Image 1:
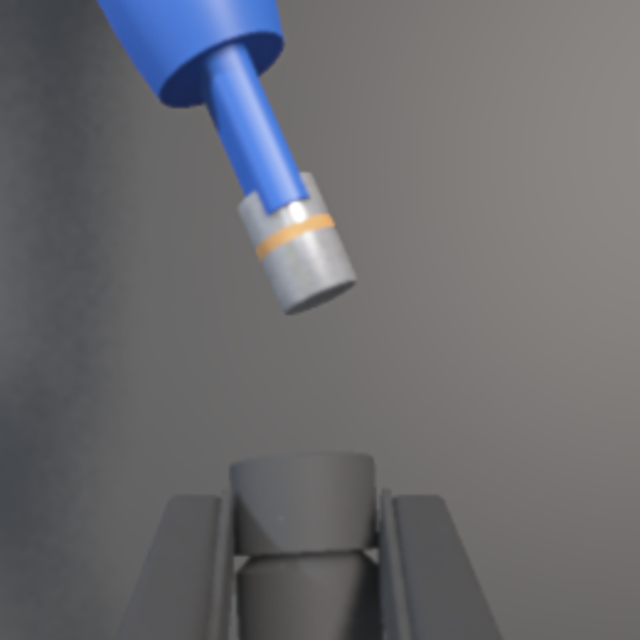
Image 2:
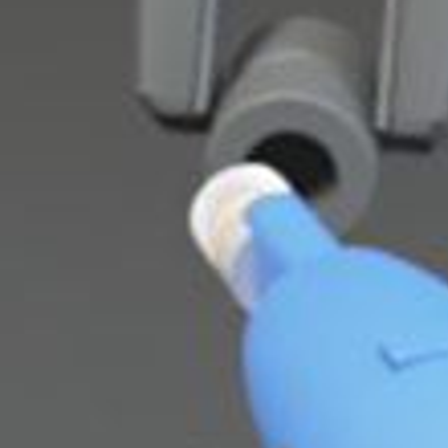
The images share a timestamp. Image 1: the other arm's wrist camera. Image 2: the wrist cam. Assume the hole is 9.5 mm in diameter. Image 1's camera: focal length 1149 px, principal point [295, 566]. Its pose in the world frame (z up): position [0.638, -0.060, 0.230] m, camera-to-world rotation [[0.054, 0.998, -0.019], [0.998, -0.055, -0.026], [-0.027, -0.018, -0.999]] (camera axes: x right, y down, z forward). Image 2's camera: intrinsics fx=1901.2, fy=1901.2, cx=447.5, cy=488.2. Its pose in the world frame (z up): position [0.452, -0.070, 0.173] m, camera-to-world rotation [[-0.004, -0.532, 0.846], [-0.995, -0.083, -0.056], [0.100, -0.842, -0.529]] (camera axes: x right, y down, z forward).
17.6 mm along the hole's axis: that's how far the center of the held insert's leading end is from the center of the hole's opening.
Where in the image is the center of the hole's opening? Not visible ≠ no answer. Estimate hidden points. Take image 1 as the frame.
[301, 459]
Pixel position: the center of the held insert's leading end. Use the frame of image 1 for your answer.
[320, 298]
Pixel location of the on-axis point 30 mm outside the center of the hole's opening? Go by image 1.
[287, 197]
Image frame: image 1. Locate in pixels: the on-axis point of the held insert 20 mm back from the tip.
[248, 131]
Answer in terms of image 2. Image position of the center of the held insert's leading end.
[242, 215]
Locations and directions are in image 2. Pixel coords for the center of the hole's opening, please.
[290, 177]
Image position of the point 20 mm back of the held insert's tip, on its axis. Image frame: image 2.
[311, 305]
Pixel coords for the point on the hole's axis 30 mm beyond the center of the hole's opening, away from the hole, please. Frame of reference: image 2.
[266, 313]
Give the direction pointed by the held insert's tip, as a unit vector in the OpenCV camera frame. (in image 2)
[-0.36, -0.47, 0.80]
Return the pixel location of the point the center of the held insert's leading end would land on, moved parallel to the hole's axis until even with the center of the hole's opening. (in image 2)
[258, 142]
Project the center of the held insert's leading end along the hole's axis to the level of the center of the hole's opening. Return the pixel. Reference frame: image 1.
[329, 455]
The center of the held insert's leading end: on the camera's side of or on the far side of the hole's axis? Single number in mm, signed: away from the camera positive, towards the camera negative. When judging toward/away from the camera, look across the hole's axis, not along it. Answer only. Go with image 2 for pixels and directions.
-2.8
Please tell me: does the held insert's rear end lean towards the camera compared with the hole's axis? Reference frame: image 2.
yes
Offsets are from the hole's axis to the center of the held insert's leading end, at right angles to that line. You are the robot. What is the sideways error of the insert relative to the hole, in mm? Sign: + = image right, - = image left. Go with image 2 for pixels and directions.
-3.6 mm
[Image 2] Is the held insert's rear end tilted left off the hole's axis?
no
